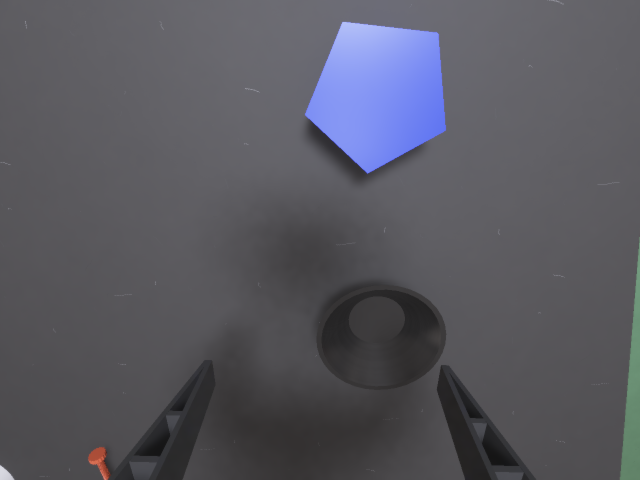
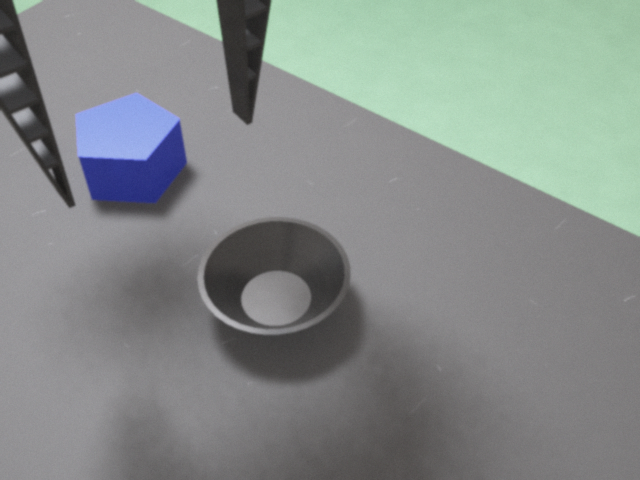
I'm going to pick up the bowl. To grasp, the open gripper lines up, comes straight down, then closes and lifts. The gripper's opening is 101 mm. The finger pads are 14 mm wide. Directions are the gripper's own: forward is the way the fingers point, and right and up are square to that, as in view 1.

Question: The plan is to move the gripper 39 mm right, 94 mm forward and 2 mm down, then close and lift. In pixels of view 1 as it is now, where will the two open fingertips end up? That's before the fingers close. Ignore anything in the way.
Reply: [310, 276] and [458, 279]

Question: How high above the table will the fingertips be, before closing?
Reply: 15 mm

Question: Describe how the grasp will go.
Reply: It slips out as the fingers close.

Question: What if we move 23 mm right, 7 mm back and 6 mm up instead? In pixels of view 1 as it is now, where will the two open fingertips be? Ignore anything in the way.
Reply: [261, 374] and [501, 380]

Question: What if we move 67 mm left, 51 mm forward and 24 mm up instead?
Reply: [117, 270] and [297, 273]

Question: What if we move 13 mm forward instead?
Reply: [221, 352] and [431, 357]
